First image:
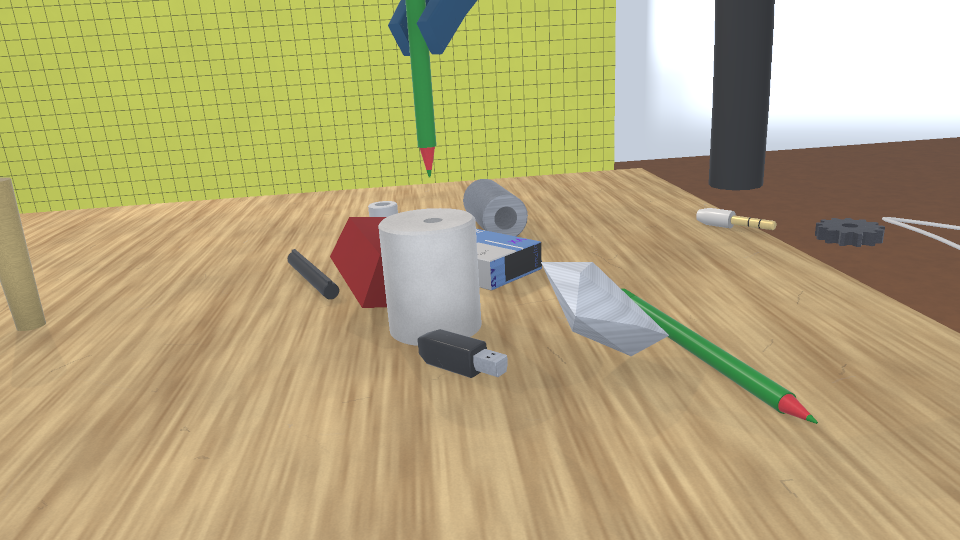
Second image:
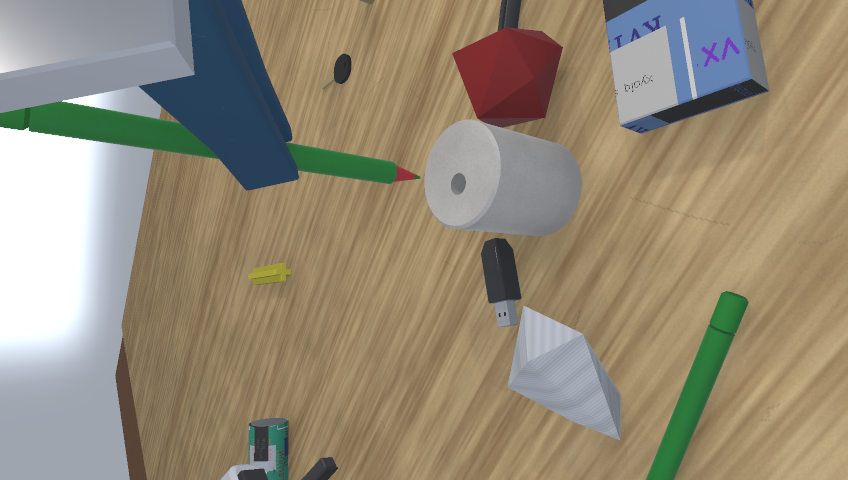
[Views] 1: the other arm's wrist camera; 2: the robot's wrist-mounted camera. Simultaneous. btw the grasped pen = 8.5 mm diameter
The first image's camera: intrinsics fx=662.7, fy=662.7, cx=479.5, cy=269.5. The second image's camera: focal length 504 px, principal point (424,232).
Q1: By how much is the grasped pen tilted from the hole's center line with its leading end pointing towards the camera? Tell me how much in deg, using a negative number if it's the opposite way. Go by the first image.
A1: 0.0

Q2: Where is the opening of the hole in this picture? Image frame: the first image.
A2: (433,220)

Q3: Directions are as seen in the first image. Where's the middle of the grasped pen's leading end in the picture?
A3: (429,177)

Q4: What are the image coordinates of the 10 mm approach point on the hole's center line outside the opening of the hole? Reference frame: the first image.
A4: (431,199)

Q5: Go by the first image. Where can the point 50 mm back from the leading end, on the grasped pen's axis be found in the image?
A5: (420,63)

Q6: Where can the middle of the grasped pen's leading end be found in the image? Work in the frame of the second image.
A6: (419,177)

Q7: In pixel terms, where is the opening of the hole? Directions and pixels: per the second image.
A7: (458,184)

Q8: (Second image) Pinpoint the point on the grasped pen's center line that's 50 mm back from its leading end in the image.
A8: (300,158)

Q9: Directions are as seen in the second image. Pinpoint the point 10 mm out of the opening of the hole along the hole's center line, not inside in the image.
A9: (440,181)

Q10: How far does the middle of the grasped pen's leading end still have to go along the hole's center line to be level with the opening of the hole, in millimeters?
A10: 20.5 mm

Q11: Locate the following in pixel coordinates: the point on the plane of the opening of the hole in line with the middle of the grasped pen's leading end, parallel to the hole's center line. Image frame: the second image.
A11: (458,183)

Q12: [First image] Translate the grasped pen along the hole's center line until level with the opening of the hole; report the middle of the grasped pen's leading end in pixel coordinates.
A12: (433,220)
